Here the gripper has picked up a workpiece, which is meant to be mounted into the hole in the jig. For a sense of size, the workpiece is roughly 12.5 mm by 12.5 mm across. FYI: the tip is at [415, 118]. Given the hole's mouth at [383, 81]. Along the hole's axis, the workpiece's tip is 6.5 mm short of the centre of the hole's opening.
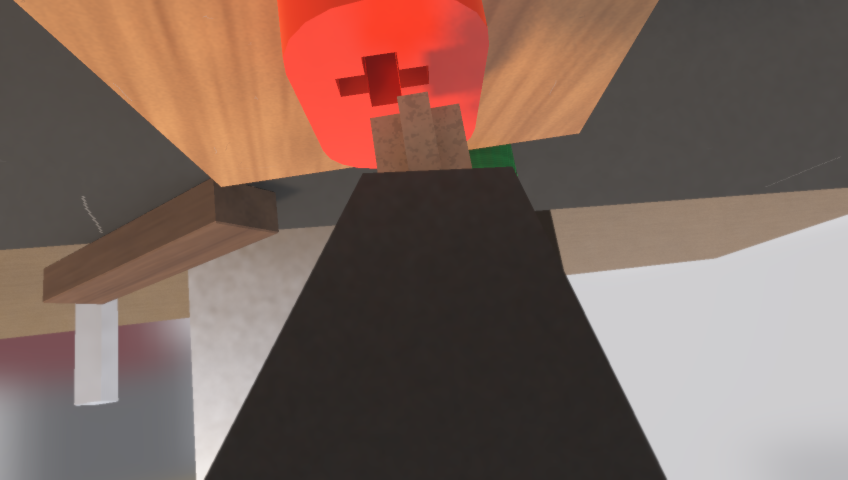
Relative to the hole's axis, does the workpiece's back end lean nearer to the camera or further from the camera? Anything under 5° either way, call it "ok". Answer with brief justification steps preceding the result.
If it were straight, the workpiece would be seen about 62° from end-on
It's seen about 60° from end-on
Its back end leans 62 - 60 = 2° nearer to the camera, so its tip points further from the camera
Answer: ok

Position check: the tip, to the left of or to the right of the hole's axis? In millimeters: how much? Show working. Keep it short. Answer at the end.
Tip at [415, 118], hole at [383, 81]
Gap along the axis ≈ 6.5 mm
Pushed straight in, it lands at [408, 77]
Its miss has a component of 25.7 px to the right
Scale that way ≈ 6.92 px/mm
Offset = 25.7 / 6.92 = 3.7 mm
Answer: 3.7 mm right

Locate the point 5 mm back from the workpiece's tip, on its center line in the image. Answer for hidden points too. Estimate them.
[420, 149]

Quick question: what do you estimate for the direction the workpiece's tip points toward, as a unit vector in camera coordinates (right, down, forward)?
[-0.15, -0.94, 0.29]

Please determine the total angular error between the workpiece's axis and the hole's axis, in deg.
2
